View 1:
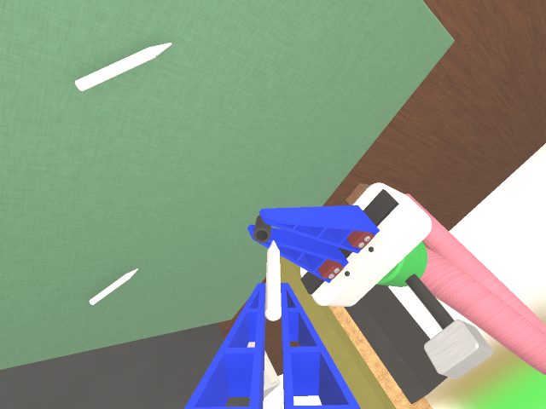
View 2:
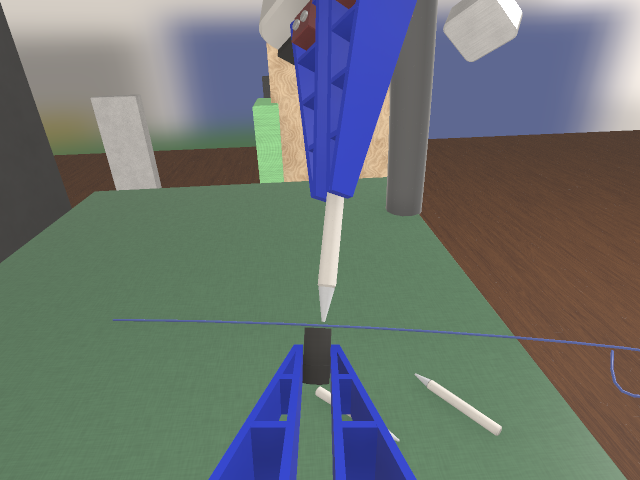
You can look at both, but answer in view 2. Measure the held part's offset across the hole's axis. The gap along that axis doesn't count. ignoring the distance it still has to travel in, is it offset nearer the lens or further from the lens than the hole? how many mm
nearer the lens, 9 mm

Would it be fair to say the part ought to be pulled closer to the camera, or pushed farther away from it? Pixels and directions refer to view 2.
pushed

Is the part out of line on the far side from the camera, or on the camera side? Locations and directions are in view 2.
On the camera side, 9 mm.

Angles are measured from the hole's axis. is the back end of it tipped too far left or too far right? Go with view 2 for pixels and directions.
right

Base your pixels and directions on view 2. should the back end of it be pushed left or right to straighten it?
left

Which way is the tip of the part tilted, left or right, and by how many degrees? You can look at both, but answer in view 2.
Left, 3 degrees

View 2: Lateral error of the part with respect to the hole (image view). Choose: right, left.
Right

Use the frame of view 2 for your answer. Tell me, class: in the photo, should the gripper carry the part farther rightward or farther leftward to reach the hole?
It should carry it farther leftward.
